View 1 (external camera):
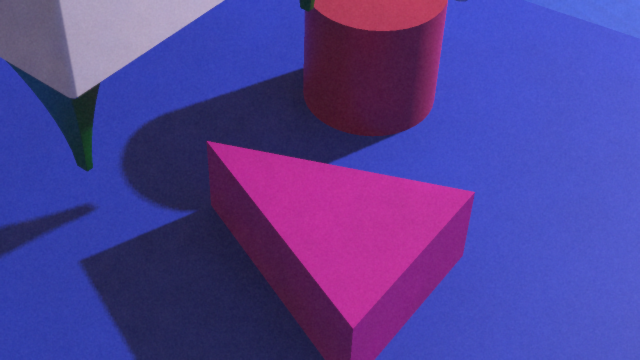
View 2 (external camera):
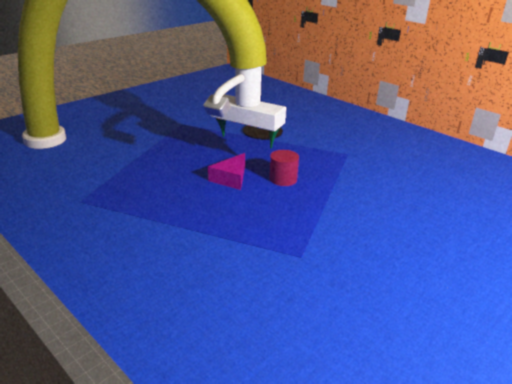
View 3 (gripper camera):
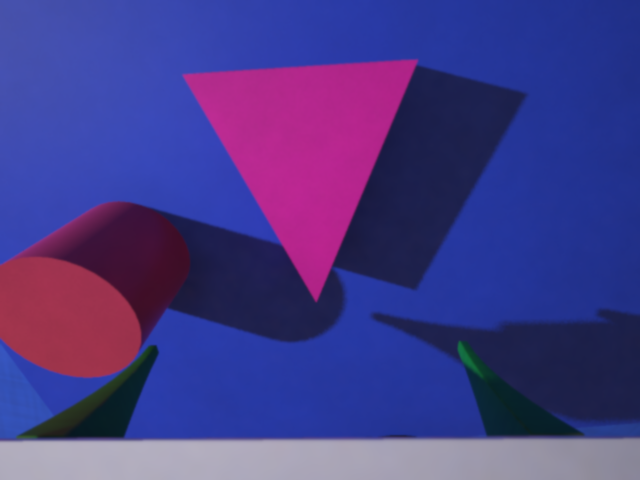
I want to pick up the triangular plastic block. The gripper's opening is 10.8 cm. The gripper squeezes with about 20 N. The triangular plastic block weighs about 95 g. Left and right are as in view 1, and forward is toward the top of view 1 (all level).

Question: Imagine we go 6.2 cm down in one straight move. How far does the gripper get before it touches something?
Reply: About 3.4 cm
